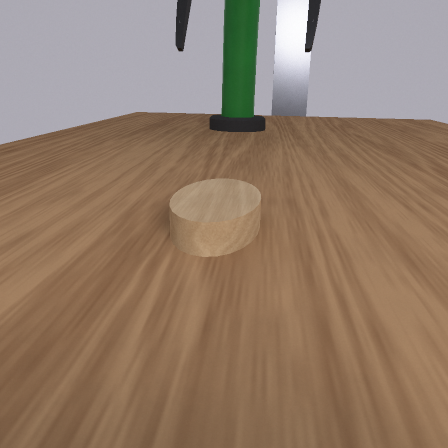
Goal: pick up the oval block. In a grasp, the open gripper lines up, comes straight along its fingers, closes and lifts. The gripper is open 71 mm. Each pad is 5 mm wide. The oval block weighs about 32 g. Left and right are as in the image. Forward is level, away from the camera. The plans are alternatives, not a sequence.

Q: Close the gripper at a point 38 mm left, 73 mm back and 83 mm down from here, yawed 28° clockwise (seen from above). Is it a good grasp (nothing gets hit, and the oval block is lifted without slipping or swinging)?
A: No

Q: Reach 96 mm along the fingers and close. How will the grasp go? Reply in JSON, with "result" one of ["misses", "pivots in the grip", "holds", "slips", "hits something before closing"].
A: {"result": "holds"}

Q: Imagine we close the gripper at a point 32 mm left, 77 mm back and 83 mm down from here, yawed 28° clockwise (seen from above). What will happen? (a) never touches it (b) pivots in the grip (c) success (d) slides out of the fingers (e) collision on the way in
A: d

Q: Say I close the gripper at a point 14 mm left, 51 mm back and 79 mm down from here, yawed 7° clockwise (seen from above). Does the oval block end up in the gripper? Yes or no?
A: Yes

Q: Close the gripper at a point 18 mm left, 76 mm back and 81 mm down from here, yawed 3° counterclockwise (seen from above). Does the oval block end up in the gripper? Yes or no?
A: Yes

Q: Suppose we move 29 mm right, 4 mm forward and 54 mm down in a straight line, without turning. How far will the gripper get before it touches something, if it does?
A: All the way

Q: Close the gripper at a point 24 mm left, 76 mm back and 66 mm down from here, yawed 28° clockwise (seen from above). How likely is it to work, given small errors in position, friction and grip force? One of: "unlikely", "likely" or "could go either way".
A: unlikely

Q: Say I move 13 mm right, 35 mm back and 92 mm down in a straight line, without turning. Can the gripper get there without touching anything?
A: No.

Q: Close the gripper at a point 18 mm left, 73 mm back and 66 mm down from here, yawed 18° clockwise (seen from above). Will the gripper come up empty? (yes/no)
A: yes

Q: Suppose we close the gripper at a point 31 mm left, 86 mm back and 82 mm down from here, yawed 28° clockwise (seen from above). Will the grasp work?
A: No
